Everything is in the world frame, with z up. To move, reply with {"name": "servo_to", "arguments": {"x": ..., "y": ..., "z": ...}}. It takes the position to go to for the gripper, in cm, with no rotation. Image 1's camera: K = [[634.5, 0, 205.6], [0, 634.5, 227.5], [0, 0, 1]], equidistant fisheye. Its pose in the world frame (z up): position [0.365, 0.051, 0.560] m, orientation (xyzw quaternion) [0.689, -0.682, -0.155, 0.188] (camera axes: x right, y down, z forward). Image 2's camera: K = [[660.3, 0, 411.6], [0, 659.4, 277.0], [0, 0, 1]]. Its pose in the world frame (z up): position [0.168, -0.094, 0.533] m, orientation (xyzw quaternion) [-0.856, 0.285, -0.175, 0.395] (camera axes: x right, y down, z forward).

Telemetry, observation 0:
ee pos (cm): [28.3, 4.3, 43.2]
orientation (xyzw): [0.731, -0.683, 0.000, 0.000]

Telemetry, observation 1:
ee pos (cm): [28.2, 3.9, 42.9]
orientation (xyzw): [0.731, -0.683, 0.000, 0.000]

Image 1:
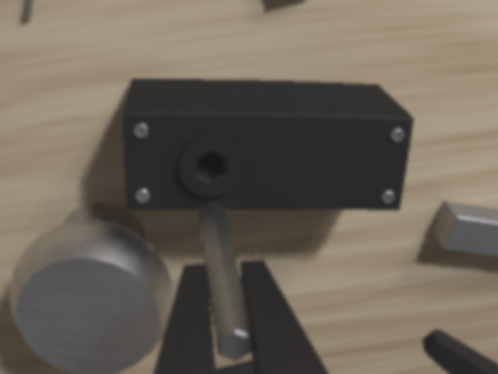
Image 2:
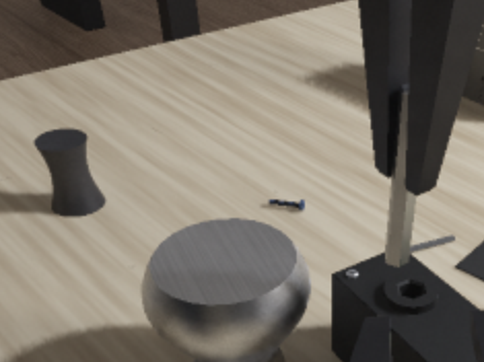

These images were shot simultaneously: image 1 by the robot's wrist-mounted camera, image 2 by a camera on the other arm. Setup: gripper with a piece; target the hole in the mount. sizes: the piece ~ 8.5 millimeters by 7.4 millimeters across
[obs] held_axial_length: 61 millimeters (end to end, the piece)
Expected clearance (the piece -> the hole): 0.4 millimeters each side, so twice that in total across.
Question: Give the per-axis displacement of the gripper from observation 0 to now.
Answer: [-0.1, -0.4, -0.3]

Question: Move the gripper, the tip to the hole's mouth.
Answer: {"name": "servo_to", "arguments": {"x": 29.0, "y": 3.8, "z": 41.3}}

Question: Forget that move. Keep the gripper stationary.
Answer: {"name": "servo_to", "arguments": {"x": 28.2, "y": 3.9, "z": 42.9}}
